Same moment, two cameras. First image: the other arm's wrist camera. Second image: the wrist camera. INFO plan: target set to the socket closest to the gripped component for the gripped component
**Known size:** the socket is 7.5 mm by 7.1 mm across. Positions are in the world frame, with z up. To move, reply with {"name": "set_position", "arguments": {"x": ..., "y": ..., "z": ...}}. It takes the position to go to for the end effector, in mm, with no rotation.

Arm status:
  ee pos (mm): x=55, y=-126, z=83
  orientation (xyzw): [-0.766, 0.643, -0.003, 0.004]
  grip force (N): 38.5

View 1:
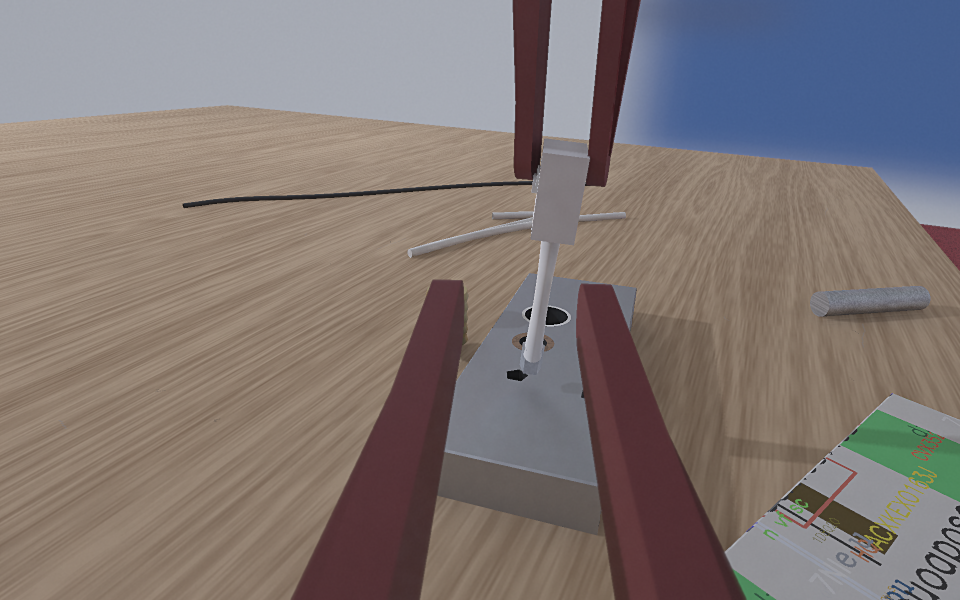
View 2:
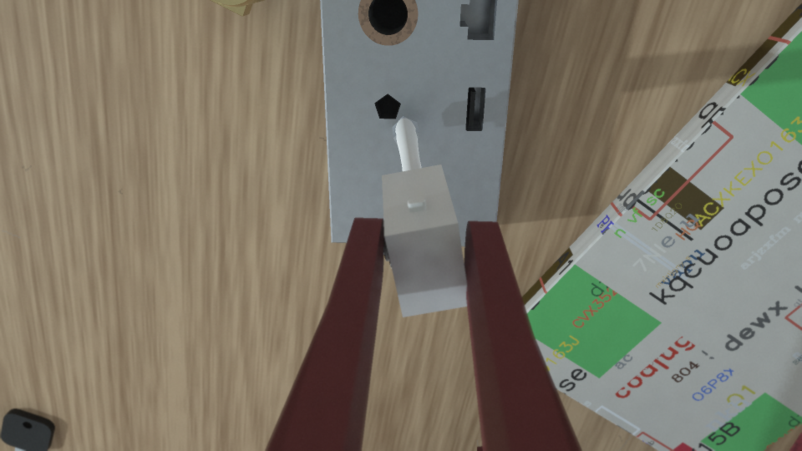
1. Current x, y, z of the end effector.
x=55, y=-126, z=83
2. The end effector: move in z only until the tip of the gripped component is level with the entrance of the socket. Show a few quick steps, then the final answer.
Now at x=55, y=-126, z=83
Move by x=0, y=0, z=-6
x: 55 + 0 = 55
y: -126 + 0 = -126
z: 83 - 6 = 77
So: {"name": "set_position", "arguments": {"x": 55, "y": -126, "z": 77}}
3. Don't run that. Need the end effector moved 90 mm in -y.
{"name": "set_position", "arguments": {"x": 55, "y": -216, "z": 83}}
